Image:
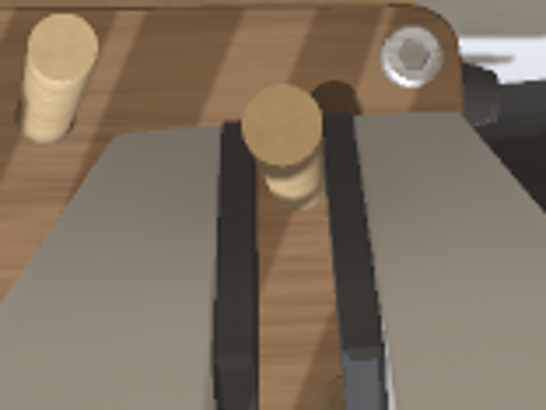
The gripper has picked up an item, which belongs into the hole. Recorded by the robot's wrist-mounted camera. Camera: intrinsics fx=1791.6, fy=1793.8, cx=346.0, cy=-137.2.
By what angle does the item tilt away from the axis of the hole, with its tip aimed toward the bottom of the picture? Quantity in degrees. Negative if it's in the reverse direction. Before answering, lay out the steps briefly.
Tip at (297, 184)
50 mm back along its center line: (286, 140)
If it were straight, that would be at (413, 125)
The difference has a component of 16.7 px toward the bottom of the picture
At about 14.35 px/mm, that's 16.7 / 14.35 = 1.2 mm
Its back end leans asin(1.2 / 50) = 1° that way, so its tip points toward the top of the picture
Final answer: -1
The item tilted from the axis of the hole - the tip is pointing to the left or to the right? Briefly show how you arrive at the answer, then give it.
Tip at (297, 184)
50 mm back along its center line: (286, 140)
If it were straight, that would be at (413, 125)
The difference has a component of 125.0 px to the left
At about 14.0 px/mm, that's 125.0 / 14.0 = 8.9 mm
Its back end leans asin(8.9 / 50) = 10° that way, so its tip points to the right
Final answer: Right
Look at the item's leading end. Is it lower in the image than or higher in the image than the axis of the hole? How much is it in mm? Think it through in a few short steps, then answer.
Tip at (297, 184), hole at (334, 109)
Gap along the axis ≈ 2.4 mm
Pushed straight in, it lands at (293, 186)
Its miss has a component of 78.0 px toward the bottom of the picture
Scale that way ≈ 10.19 px/mm
Offset = 78.0 / 10.19 = 7.7 mm
Final answer: Lower, 7.7 mm
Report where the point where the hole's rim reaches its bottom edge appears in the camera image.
(334, 138)
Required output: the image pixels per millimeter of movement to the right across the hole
9.9
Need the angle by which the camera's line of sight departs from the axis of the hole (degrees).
13°
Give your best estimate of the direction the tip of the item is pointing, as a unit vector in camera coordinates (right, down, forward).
[-0.01, 0.23, 0.97]
